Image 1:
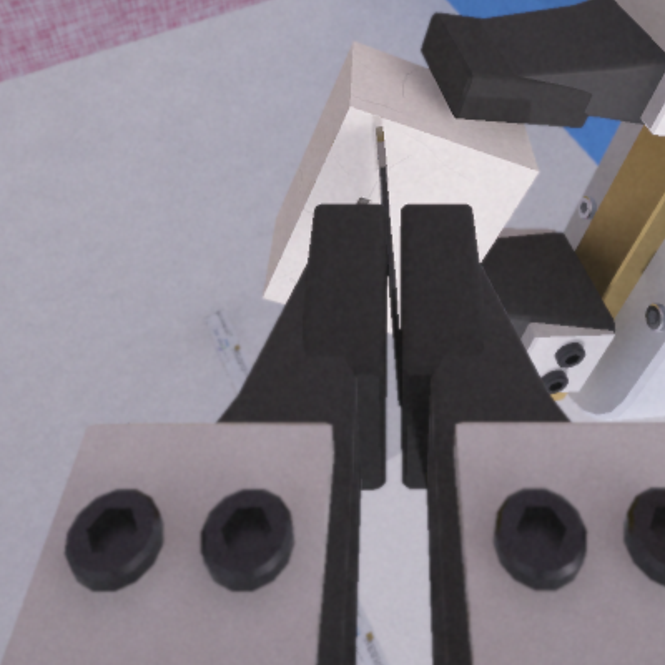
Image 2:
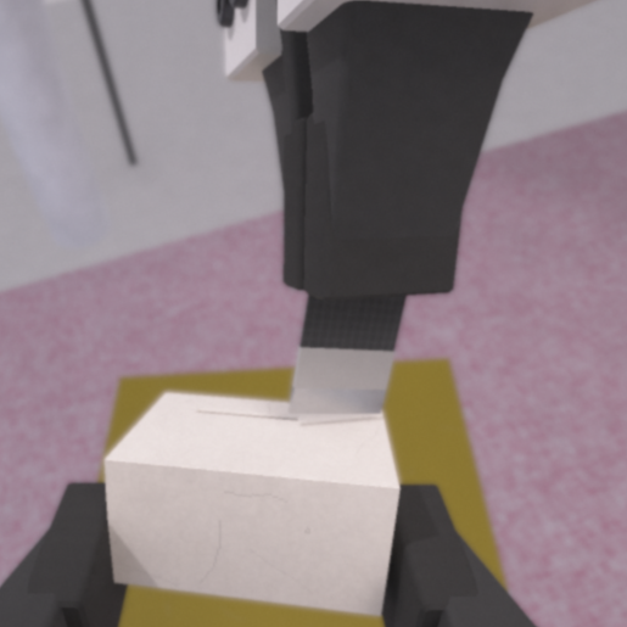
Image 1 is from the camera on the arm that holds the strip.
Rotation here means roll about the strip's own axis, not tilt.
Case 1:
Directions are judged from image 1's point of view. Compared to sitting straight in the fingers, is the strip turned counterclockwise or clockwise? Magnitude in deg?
counterclockwise, 3°
